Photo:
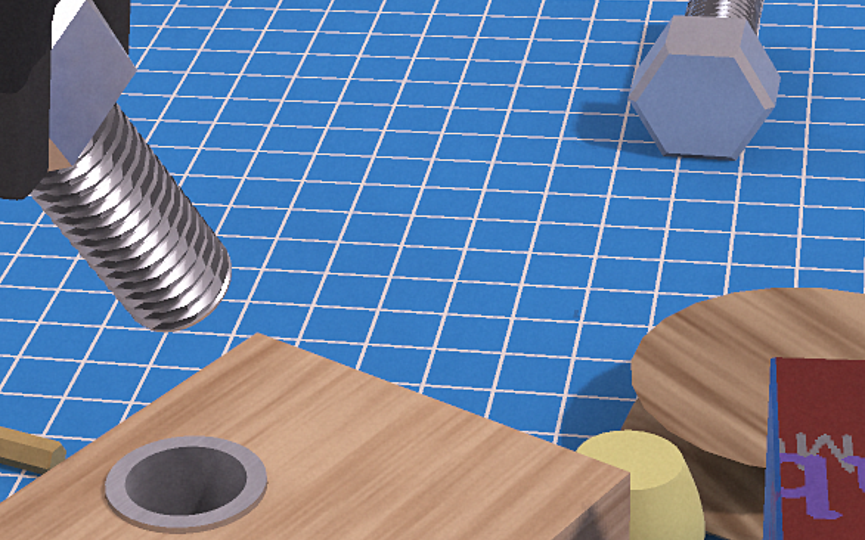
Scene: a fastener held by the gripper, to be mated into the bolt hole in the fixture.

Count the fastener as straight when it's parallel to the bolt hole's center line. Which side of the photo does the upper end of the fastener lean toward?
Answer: The left.

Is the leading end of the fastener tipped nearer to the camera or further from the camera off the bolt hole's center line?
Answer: Further

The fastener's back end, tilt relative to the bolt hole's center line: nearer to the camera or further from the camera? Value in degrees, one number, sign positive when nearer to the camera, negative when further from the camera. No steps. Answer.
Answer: +24

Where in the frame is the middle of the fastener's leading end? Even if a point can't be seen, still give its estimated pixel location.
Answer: [180, 284]

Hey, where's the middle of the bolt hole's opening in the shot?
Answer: [185, 480]

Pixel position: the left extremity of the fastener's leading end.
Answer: [131, 300]

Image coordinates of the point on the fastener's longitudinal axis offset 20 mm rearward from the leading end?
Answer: [115, 202]

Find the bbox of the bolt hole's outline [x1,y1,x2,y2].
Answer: [125, 446, 246, 515]

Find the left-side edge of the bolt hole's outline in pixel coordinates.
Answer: [124, 485]

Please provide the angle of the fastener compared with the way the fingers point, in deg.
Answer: 42

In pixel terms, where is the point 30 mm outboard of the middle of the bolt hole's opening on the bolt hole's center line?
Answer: [169, 294]

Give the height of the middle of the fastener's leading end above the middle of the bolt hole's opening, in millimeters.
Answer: 31.4

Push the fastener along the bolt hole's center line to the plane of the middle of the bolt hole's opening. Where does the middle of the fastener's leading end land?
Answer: [197, 480]

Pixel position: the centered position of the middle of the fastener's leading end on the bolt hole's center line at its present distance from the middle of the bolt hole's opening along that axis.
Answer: [168, 284]

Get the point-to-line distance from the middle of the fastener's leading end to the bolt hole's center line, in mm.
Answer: 1.6
